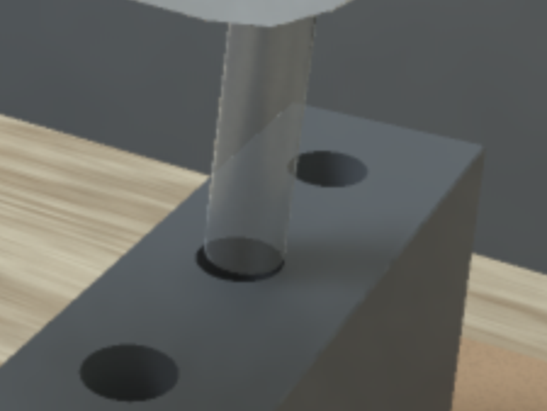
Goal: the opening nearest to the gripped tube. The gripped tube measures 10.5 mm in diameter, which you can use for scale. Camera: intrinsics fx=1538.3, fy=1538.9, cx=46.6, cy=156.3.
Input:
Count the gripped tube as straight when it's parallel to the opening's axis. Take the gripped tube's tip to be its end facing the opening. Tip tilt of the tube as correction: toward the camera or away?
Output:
As correction, the tip should be tilted 5° away from the camera.
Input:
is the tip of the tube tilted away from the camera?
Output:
no
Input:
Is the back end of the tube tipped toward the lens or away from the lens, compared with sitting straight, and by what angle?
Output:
Away from the lens, 5°
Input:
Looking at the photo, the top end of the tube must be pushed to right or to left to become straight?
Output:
left
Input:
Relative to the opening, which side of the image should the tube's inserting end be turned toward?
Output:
Right
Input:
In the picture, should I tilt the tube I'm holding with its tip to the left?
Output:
No
